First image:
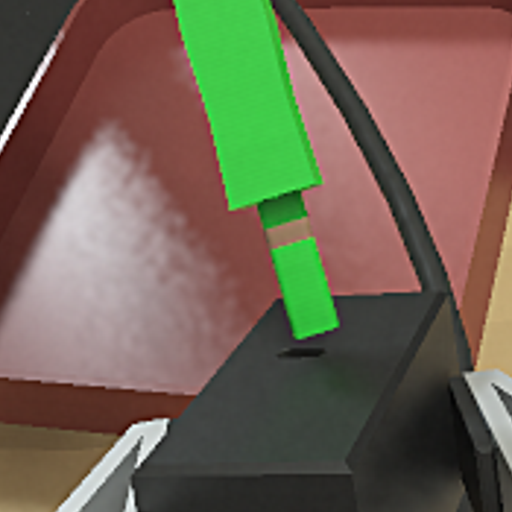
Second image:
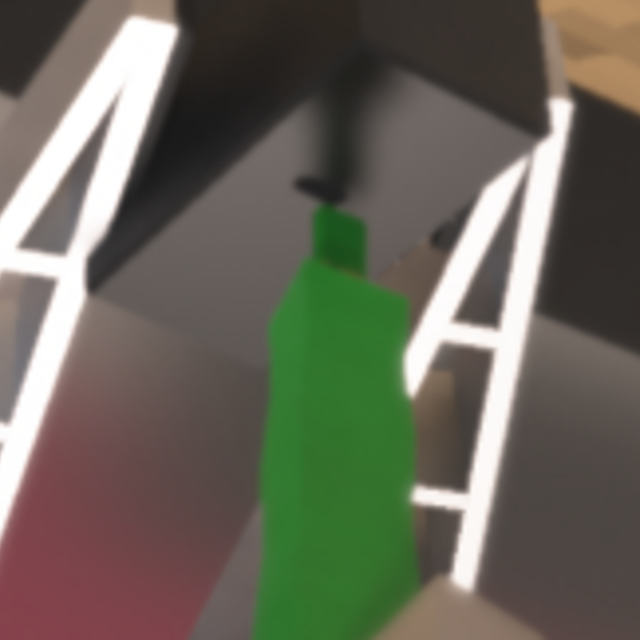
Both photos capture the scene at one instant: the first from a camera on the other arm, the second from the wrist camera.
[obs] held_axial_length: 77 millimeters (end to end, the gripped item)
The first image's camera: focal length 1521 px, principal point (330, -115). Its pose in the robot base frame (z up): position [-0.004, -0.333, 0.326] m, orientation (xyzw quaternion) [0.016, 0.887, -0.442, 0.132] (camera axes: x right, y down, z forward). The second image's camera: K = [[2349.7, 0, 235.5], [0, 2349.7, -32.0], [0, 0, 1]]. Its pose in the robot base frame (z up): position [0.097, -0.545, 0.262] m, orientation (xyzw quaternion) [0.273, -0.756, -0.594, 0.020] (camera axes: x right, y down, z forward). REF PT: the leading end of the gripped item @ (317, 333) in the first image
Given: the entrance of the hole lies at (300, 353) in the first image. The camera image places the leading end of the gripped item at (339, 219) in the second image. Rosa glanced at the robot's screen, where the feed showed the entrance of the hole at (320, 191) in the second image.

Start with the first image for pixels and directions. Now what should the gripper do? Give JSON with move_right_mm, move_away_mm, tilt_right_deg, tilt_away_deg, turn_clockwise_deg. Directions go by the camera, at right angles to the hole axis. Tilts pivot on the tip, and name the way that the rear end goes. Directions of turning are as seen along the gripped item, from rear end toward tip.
{"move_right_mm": -1.5, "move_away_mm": 0.6, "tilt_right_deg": 7, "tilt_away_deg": -18, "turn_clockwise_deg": 12}
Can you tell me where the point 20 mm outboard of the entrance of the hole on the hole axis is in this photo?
(262, 108)
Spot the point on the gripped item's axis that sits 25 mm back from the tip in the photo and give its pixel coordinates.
(231, 33)
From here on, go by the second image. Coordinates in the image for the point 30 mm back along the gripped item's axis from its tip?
(337, 502)
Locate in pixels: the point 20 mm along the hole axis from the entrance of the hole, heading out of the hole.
(326, 444)
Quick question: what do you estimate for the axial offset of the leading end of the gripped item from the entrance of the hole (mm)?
1.6 mm
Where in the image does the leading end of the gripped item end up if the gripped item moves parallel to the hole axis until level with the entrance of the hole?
(339, 201)
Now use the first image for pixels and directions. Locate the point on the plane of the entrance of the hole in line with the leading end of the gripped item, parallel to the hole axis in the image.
(320, 352)
